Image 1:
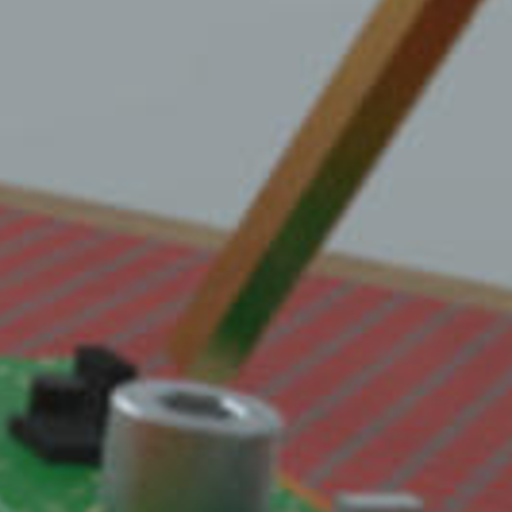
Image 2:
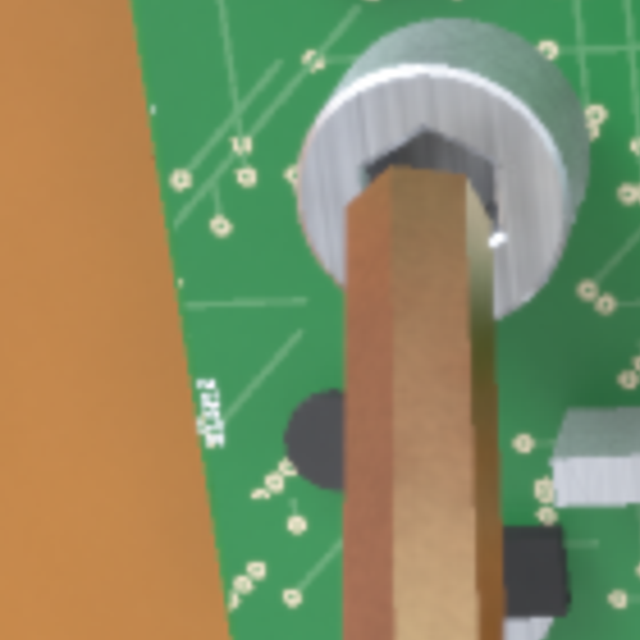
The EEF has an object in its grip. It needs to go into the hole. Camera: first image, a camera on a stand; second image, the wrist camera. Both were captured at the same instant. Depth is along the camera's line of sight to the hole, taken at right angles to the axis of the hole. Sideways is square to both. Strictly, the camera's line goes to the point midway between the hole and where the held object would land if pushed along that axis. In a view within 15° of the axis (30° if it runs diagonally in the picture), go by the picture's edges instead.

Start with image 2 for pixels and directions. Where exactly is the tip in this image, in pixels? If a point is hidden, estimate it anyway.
[418, 208]
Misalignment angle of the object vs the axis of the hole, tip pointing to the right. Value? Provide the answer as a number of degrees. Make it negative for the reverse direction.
-19
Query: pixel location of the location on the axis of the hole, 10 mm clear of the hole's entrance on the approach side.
[404, 257]
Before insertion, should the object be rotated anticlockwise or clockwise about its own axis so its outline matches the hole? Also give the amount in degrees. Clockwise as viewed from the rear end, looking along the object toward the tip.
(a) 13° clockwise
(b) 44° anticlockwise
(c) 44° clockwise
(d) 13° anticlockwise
a
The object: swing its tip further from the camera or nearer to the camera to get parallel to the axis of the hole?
further
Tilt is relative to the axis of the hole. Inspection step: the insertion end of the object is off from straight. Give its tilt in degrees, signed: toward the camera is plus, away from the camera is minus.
21°
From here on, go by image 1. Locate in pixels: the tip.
[199, 362]
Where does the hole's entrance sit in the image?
[198, 404]
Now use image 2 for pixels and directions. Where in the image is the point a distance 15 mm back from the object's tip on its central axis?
[421, 404]
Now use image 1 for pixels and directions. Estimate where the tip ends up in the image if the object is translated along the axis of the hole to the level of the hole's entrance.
[193, 401]
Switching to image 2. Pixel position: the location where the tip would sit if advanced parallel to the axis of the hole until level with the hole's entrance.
[429, 187]
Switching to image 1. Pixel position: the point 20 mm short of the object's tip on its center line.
[296, 212]
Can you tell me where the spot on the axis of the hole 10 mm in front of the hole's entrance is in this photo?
[214, 306]
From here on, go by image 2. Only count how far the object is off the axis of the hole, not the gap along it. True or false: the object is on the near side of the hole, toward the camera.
True
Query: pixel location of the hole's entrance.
[432, 202]
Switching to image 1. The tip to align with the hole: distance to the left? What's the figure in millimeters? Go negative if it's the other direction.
-0.5
